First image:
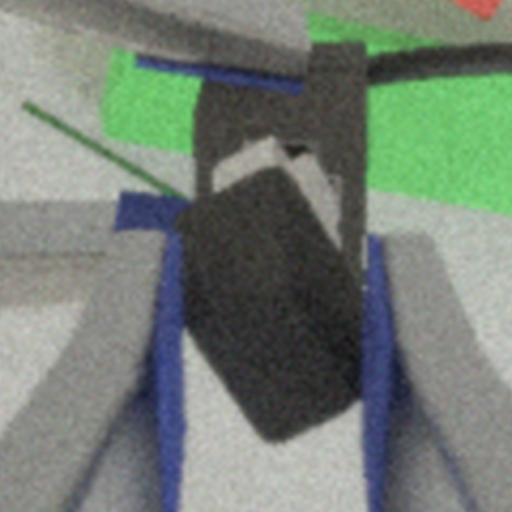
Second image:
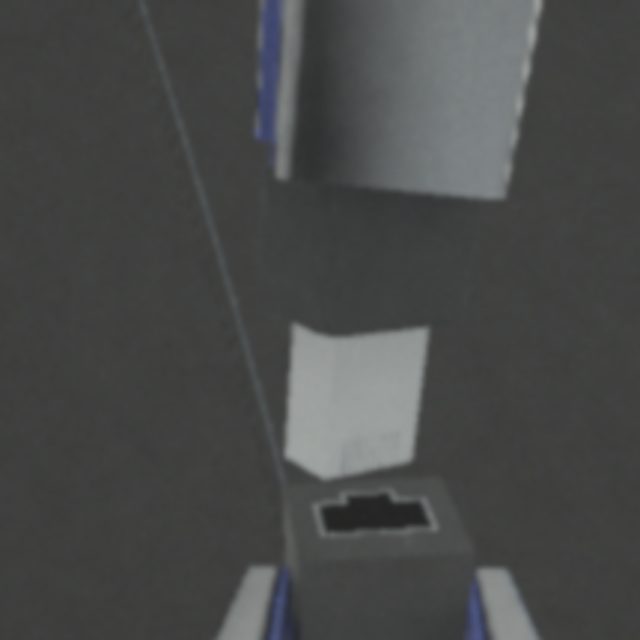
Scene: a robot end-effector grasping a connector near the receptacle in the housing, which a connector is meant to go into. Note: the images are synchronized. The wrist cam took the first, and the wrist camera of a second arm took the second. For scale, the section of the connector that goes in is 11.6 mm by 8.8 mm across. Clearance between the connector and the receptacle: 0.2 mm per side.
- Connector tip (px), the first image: [273, 197]
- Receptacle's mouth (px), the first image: [280, 201]
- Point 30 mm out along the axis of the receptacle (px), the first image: [268, 318]
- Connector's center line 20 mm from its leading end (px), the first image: [273, 293]
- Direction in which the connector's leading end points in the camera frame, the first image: [-0.01, -0.55, 0.84]
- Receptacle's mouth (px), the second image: [374, 516]
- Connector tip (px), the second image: [349, 460]
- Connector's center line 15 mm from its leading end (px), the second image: [362, 314]
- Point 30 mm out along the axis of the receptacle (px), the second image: [380, 227]
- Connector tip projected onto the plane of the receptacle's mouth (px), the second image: [348, 519]
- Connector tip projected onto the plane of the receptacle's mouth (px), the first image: [276, 174]

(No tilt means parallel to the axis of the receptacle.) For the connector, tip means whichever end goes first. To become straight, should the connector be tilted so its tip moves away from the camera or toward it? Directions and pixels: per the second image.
It should be tilted so its tip moves away from the camera.

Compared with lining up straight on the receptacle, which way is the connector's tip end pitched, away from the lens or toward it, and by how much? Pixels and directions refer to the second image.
Toward the lens, 3°

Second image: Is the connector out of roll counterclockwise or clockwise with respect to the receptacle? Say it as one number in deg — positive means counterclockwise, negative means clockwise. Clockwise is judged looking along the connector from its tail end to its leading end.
30

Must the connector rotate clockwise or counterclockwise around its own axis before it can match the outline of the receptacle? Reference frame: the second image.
Clockwise

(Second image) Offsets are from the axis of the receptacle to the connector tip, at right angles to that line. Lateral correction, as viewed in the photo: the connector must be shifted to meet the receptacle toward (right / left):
Right

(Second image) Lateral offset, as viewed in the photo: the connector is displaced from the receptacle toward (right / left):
Left

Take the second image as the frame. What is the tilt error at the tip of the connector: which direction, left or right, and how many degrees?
Left, 5°

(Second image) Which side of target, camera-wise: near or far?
Near.

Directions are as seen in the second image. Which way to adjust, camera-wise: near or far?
Far.
